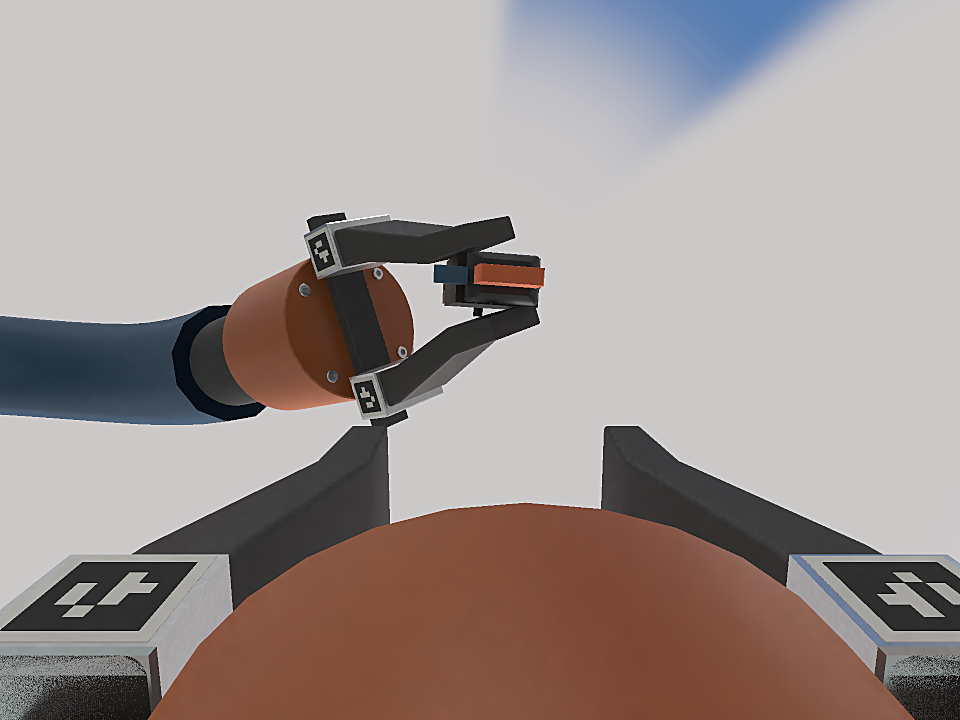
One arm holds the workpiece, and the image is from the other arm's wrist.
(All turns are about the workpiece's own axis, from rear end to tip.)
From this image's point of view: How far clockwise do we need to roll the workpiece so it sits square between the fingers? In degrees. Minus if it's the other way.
-20.1

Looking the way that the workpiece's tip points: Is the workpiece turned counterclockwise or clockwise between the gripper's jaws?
Counterclockwise
